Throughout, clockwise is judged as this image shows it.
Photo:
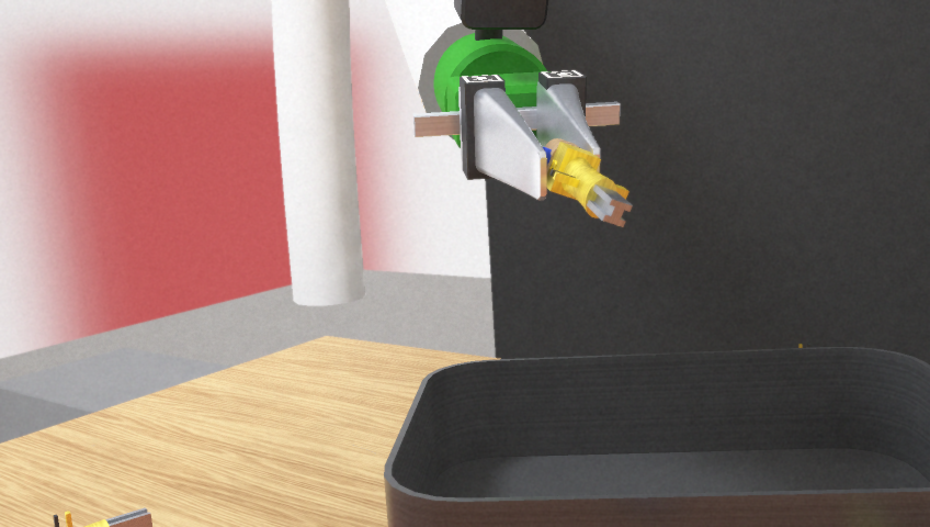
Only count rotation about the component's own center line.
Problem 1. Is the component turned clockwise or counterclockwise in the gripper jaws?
Clockwise
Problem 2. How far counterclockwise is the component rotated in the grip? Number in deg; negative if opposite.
-22
